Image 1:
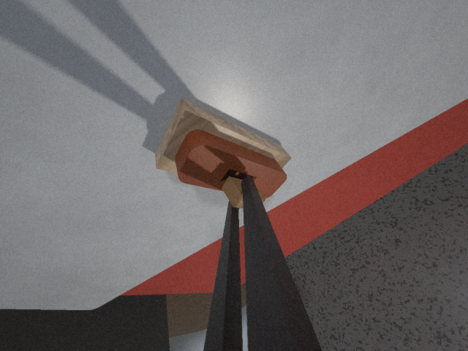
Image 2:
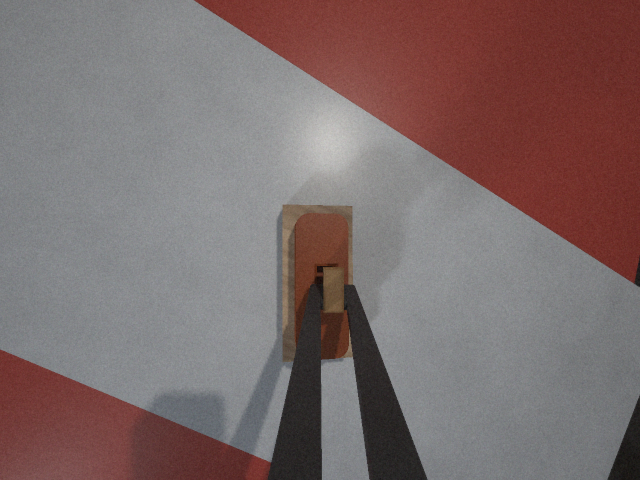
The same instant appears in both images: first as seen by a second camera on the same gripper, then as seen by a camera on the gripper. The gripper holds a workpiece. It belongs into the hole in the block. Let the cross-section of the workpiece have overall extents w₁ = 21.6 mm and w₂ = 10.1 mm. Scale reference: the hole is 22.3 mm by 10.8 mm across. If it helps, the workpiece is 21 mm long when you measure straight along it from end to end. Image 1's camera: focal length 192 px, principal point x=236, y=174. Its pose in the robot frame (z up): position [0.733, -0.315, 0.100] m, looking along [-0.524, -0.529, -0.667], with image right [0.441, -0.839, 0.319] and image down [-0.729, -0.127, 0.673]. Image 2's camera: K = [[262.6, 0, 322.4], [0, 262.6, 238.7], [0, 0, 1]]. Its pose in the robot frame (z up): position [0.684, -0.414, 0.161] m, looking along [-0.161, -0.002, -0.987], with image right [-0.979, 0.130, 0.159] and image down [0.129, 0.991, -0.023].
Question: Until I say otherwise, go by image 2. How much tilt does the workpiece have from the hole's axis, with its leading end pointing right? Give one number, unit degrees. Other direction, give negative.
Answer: +8.0
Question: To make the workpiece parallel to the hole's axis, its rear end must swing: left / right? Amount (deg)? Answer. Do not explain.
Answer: 8.0 degrees right
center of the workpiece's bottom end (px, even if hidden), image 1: x=236, y=184
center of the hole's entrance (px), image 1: x=238, y=180
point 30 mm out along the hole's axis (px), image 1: x=254, y=214
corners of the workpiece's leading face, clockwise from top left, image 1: x=228, y=176, x=249, y=182, x=243, y=190, x=222, y=186
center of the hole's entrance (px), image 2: x=326, y=285
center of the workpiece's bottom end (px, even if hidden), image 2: x=331, y=286
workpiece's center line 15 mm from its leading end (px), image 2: x=333, y=289
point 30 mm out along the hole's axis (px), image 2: x=337, y=295
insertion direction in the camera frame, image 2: [-0.16, 0.02, 0.99]
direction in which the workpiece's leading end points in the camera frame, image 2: [-0.02, 0.07, 1.00]
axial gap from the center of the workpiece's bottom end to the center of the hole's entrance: 1.2 mm
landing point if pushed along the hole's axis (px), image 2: x=331, y=285
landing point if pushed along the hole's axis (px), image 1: x=236, y=182
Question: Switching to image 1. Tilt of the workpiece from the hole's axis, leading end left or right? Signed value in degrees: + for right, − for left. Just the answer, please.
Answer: -8.1
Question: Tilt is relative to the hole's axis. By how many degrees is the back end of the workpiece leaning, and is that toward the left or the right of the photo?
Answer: 8.1°, toward the right.
